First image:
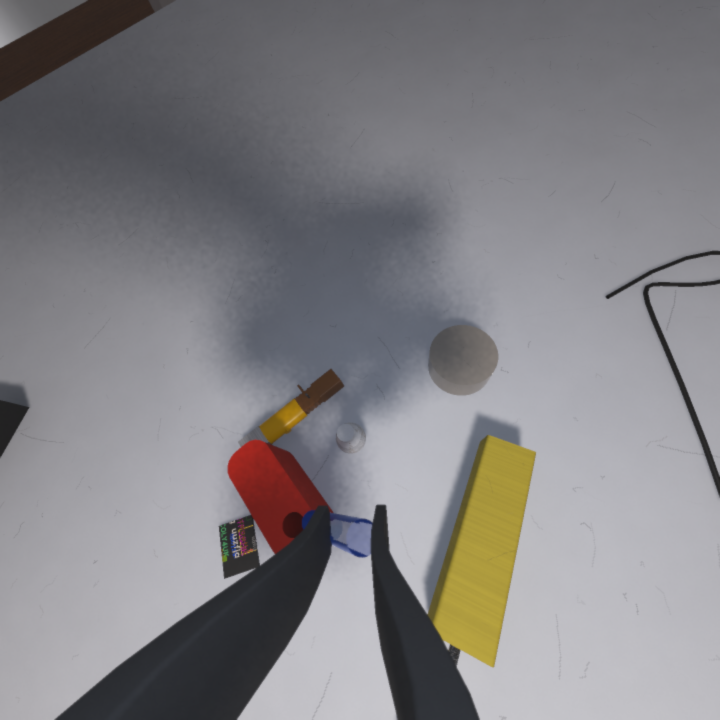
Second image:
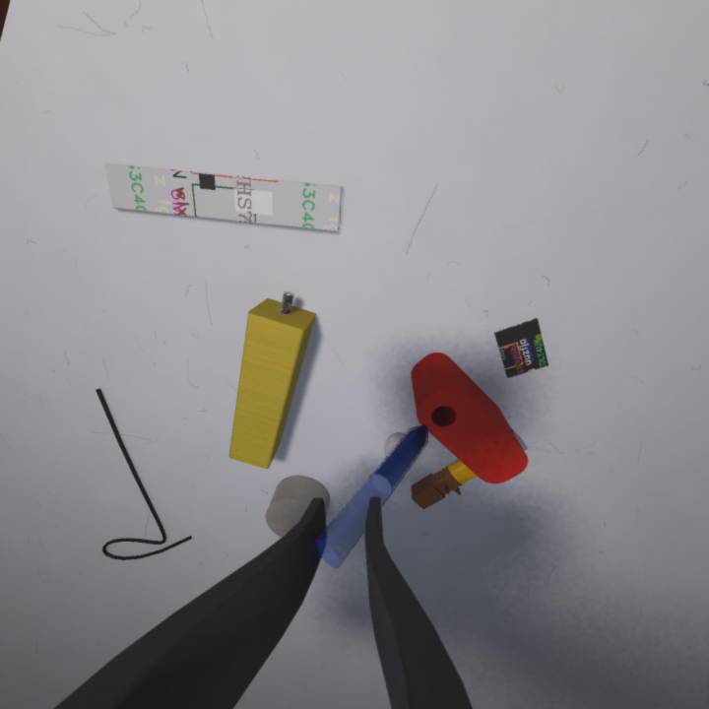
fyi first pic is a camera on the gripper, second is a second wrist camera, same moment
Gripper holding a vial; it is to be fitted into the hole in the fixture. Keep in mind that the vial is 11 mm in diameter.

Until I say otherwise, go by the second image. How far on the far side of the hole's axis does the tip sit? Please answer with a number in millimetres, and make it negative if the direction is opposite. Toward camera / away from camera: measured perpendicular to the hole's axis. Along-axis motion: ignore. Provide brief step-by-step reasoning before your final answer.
The second image: tip at (425, 426), hole at (443, 416)
The first image: tip at (308, 520), hole at (293, 524)
Let g be the gap along the axis, d the offset away from the second image's camera, and s the offset to the right in the second image
s ≈ -9.9 mm
In the second image it looks 3.0 mm out along the axis: 0.58 g + 0.81 d + 0.04 s = 3.0
In the first image it looks -0.7 mm across the axis (down is positive): -1.0 d = -0.7
Solving: g = 4.9 mm, d = 0.7 mm
Answer: 0.7
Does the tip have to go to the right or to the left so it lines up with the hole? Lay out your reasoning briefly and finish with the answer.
Tip at (425, 426), hole at (443, 416)
Gap along the axis ≈ 4.8 mm
Pushed straight in, it lands at (424, 421)
Its miss has a component of 19.5 px to the left
Scale that way ≈ 1.97 px/mm
Offset = 19.5 / 1.97 = 9.9 mm
Answer: Right
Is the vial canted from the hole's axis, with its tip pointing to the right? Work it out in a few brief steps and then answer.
Tip at (425, 426)
50 mm back along its center line: (373, 494)
If it were straight, that would be at (440, 510)
The difference has a component of 64.1 px to the left
At about 2.63 px/mm, that's 64.1 / 2.63 = 24.4 mm
Its tail end leans asin(24.4 / 50) = 29° that way, so its tip points to the right
Answer: Yes
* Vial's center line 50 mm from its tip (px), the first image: (336, 529)
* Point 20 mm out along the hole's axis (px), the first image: (279, 527)
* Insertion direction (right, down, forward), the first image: [0.15, 0.40, 0.90]
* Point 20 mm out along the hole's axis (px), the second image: (450, 441)
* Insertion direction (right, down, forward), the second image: [0.10, -0.40, 0.91]
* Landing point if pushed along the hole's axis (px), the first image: (310, 520)
